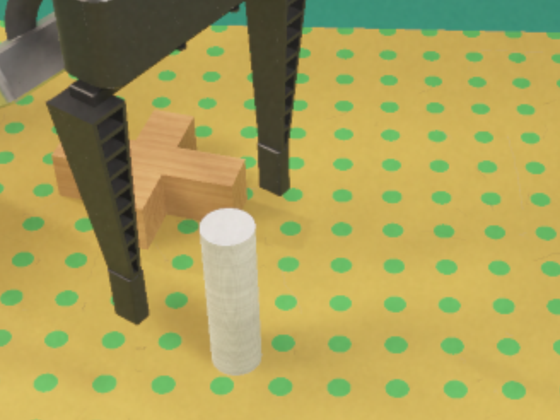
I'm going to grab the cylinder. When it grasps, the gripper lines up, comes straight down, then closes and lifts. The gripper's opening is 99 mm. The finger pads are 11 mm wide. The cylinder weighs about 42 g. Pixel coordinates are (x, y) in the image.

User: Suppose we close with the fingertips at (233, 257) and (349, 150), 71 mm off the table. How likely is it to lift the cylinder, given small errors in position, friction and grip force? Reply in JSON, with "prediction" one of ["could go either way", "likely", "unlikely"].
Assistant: {"prediction": "unlikely"}
